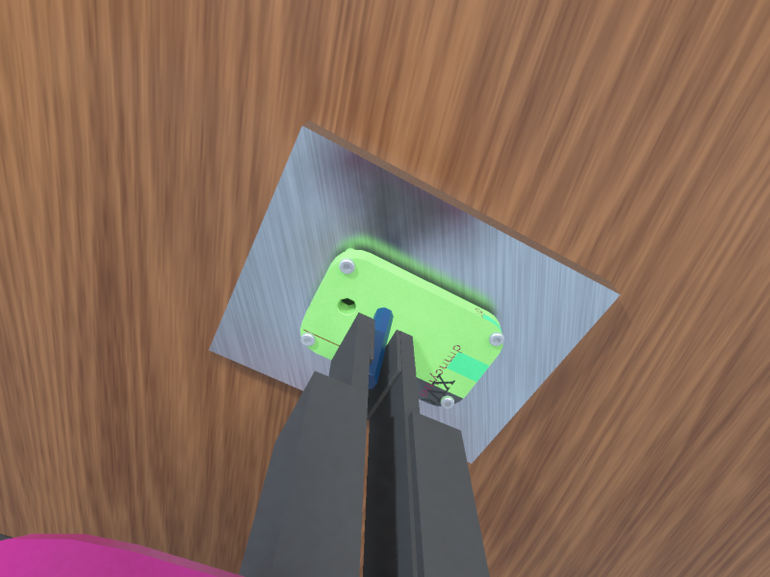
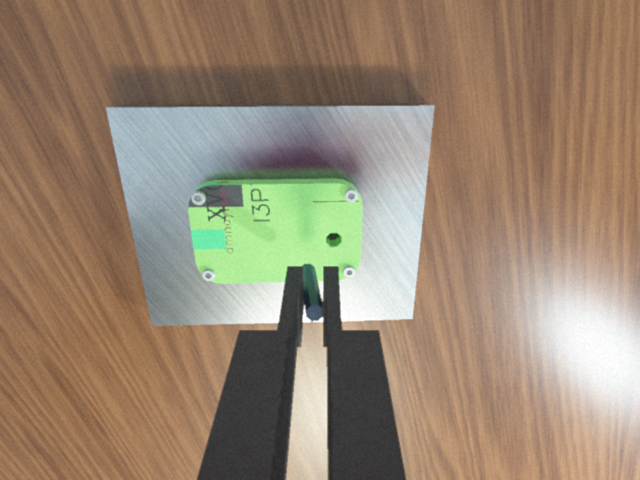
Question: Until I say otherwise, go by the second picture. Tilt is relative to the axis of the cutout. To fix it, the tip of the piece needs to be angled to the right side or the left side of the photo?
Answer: It needs to be angled to the right side.
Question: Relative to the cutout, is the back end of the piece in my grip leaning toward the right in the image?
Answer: Yes
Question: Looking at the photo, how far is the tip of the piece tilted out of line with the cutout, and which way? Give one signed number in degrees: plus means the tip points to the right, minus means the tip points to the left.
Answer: -4°
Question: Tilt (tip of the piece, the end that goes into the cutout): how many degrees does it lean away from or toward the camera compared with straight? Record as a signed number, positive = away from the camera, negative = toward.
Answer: 4°
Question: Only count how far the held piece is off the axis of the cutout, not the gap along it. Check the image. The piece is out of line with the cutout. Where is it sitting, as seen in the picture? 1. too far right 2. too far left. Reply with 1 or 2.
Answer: 2
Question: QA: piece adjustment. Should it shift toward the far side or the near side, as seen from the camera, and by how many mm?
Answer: Near side, 9 mm
